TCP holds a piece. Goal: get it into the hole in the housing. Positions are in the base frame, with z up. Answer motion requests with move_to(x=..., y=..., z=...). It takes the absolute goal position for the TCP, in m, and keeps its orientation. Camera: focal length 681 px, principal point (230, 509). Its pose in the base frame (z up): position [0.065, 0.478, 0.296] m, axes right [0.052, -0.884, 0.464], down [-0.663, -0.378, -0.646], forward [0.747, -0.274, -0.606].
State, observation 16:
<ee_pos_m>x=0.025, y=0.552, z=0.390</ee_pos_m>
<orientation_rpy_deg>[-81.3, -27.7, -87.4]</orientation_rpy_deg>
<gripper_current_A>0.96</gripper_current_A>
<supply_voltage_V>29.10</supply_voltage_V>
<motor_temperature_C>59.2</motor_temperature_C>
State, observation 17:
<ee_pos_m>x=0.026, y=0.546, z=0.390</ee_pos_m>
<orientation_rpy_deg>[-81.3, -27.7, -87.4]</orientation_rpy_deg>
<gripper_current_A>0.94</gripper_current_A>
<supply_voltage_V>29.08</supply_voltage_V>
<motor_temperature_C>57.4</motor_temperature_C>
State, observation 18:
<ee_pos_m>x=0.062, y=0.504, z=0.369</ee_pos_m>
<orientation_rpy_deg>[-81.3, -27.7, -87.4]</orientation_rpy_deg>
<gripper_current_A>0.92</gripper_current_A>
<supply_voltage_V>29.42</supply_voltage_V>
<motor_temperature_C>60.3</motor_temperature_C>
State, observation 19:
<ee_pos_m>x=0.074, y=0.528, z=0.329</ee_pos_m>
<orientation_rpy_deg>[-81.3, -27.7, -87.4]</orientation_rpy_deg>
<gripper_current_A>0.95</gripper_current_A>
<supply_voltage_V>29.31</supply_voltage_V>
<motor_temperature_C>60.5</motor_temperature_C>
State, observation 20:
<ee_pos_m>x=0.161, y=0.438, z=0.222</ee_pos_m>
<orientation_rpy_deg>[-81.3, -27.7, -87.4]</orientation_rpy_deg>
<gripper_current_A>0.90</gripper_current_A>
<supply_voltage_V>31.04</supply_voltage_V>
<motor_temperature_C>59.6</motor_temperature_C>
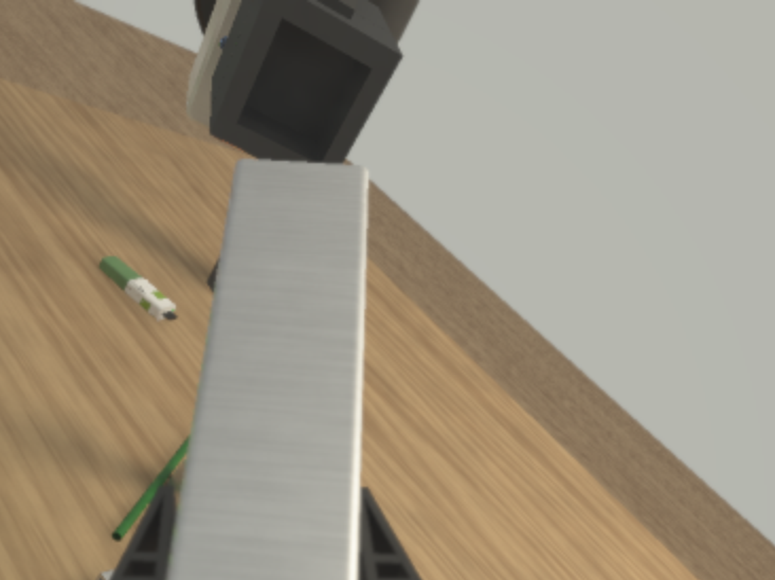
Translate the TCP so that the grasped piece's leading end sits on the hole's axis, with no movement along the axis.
move_to(x=0.161, y=0.433, z=0.227)
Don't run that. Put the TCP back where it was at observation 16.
move_to(x=0.025, y=0.552, z=0.390)
